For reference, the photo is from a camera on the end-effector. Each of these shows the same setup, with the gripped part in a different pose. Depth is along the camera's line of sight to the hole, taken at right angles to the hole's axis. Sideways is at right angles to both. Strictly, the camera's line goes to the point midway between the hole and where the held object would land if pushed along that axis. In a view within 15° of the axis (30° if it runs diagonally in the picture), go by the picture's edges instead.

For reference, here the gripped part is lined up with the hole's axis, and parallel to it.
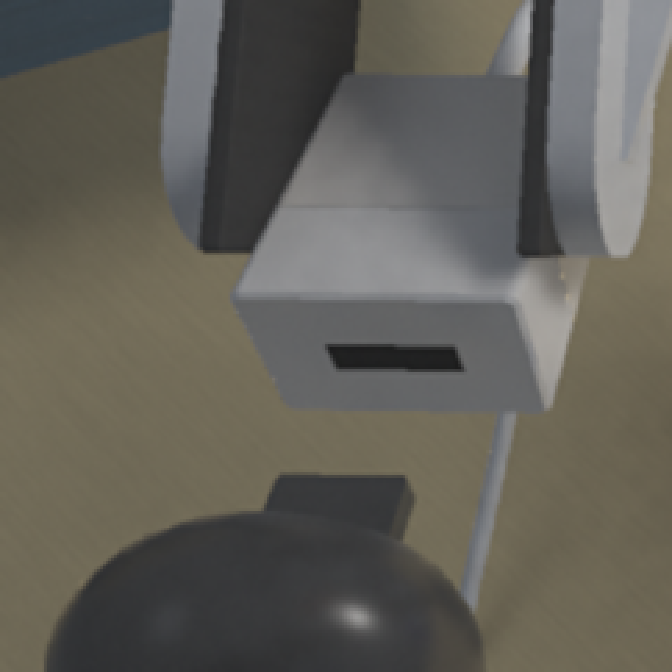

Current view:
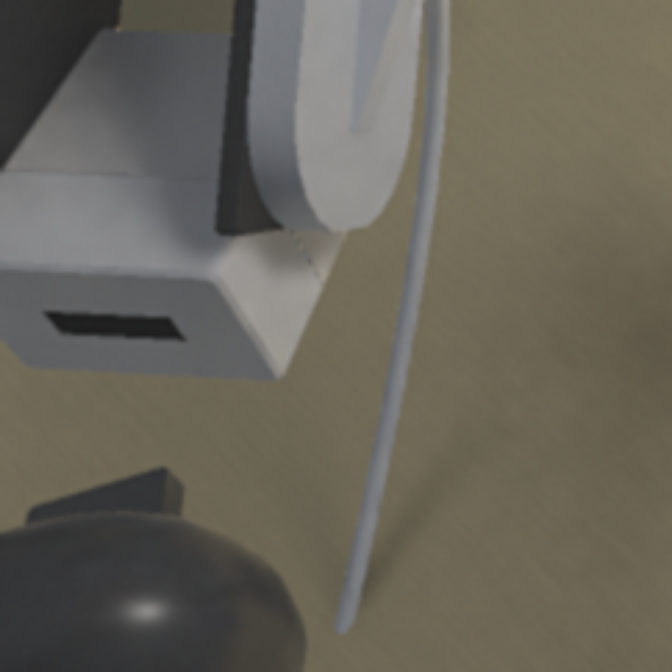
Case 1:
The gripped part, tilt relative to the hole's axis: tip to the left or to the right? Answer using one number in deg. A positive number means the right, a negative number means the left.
-15
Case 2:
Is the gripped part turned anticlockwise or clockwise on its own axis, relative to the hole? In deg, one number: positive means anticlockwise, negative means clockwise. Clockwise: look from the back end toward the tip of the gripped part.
5
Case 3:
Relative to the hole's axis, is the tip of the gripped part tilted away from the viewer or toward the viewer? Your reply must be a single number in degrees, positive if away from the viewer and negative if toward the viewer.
14
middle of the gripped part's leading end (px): (108, 493)
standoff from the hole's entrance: 0.0134 m

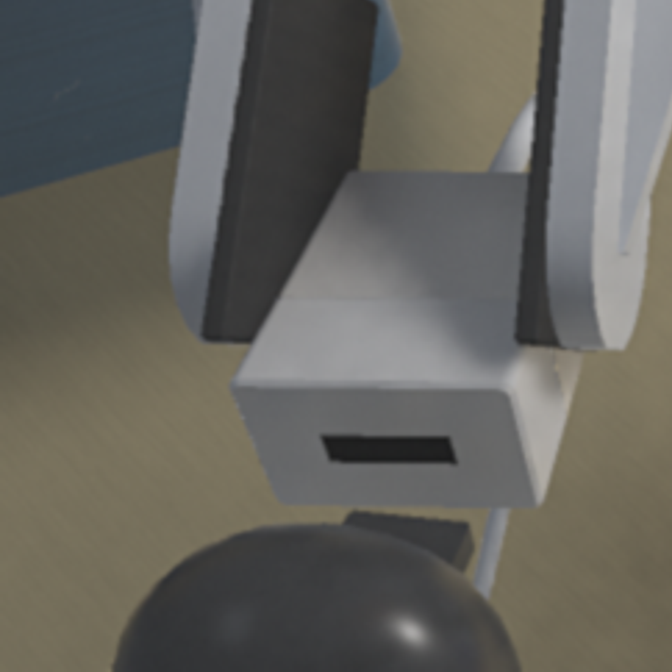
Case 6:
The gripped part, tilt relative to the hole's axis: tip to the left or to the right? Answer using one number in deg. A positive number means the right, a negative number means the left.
7
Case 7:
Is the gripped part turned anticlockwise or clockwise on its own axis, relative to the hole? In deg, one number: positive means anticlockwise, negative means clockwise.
0
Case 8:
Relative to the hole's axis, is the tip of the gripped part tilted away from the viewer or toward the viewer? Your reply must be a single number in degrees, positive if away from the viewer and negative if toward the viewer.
1
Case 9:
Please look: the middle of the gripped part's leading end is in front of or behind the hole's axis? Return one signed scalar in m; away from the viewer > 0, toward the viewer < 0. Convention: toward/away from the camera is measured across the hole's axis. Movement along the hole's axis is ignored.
-0.0018
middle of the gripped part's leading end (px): (414, 526)
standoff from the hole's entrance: 0.0071 m

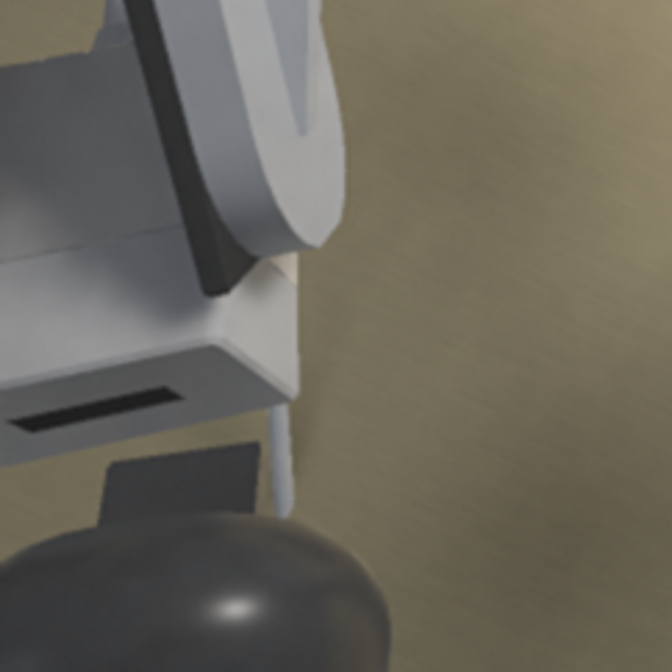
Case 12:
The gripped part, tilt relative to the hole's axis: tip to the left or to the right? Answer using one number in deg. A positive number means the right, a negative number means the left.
5
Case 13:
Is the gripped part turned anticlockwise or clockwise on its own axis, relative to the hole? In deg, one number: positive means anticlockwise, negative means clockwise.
-8
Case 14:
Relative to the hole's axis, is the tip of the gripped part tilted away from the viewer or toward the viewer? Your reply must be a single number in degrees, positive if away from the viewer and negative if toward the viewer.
6
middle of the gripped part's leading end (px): (190, 457)
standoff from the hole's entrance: 0.0050 m

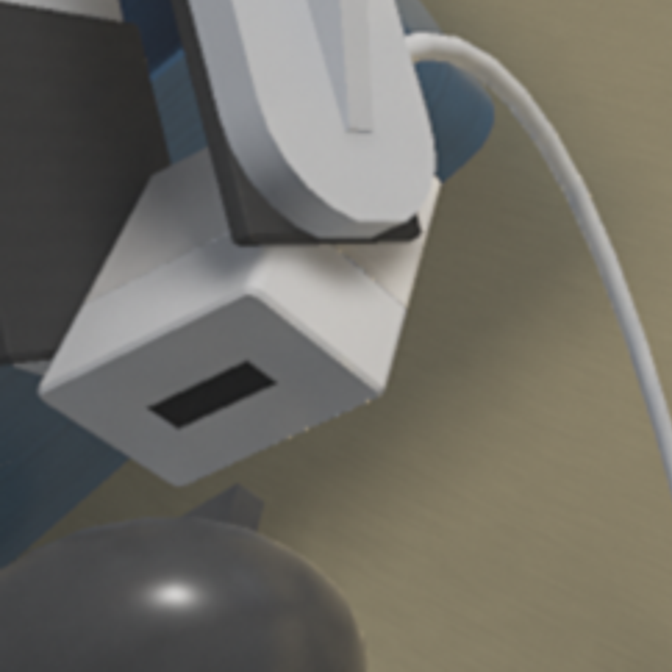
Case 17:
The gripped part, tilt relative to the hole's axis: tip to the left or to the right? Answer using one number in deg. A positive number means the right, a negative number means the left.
-3
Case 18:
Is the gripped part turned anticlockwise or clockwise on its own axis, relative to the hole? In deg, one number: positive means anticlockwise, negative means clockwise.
2
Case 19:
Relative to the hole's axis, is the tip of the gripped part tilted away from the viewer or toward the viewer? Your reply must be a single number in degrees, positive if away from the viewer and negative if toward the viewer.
5
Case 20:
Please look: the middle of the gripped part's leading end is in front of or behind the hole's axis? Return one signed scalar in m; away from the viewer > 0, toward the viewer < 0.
0.0002
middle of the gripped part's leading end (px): (202, 518)
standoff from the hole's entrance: 0.0106 m

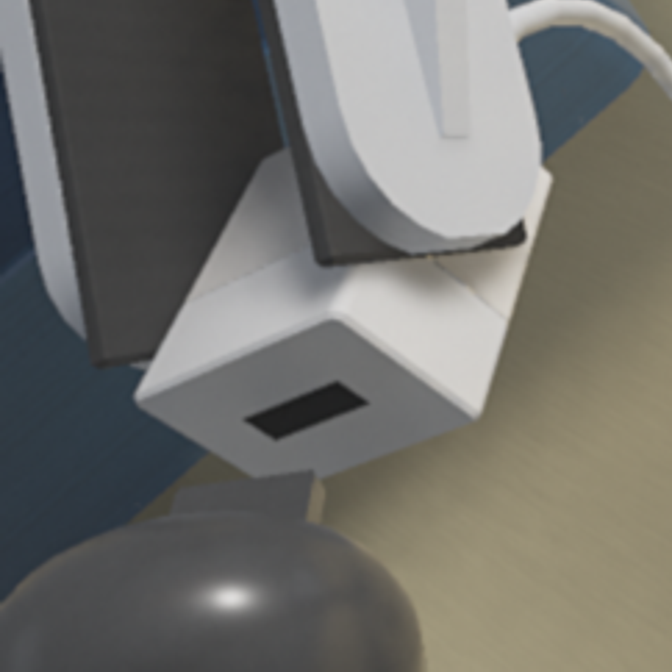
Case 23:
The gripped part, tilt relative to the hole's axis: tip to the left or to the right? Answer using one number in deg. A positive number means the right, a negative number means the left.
-9
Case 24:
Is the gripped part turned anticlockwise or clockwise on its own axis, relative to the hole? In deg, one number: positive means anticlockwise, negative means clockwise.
-30
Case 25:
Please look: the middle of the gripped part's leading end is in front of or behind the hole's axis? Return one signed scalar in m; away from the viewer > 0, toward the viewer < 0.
0.0010
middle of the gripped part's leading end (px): (252, 487)
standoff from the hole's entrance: 0.0063 m

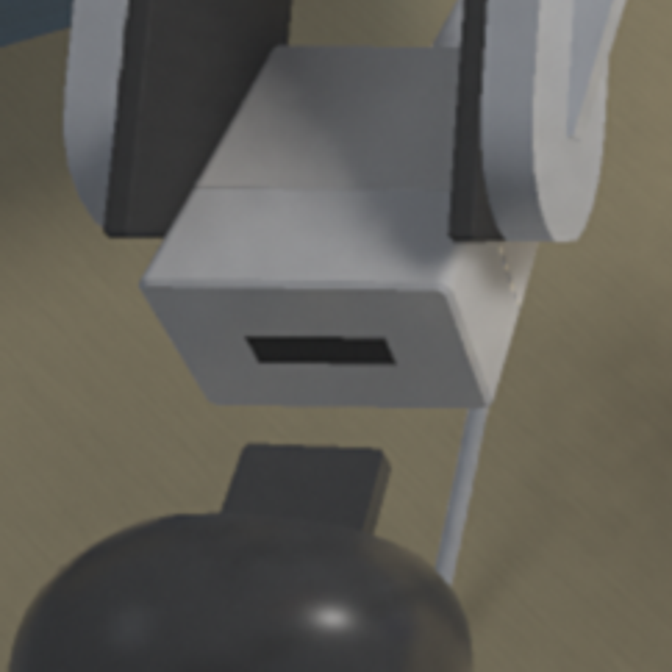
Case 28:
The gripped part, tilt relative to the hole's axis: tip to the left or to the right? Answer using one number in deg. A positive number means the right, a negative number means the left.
-4
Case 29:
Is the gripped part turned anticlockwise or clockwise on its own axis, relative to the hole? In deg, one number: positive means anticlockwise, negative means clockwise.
-4
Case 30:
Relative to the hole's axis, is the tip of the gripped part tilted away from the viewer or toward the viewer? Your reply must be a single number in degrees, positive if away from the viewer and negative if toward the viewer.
-8
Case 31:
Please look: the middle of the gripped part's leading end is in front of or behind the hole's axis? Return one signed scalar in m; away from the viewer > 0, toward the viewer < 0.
0.0001
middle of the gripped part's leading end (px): (319, 452)
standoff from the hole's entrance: 0.0076 m

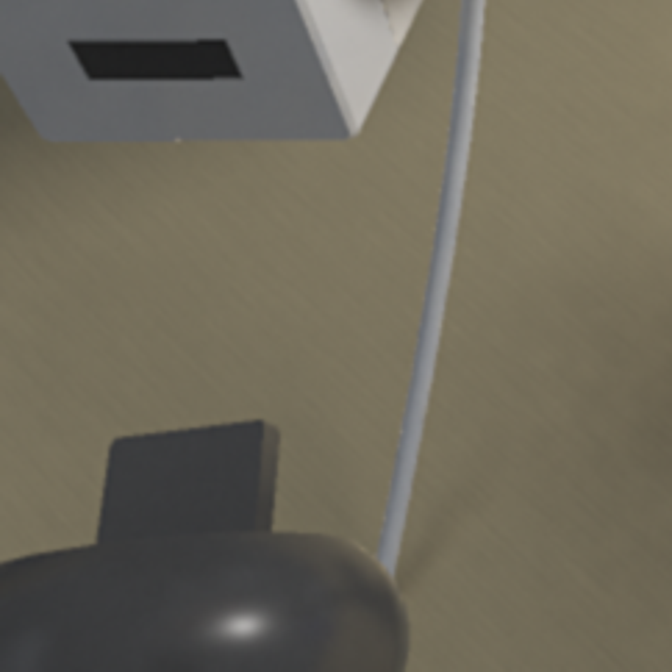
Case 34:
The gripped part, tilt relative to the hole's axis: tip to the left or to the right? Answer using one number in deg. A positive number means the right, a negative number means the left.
-20
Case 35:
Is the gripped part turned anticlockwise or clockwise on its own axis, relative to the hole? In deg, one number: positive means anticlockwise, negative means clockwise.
-1
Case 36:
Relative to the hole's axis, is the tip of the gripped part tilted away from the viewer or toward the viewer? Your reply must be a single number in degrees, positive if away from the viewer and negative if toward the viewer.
-14
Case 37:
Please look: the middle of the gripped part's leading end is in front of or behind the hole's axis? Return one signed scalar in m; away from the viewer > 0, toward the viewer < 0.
0.0134
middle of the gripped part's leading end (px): (197, 431)
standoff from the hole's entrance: 0.0155 m
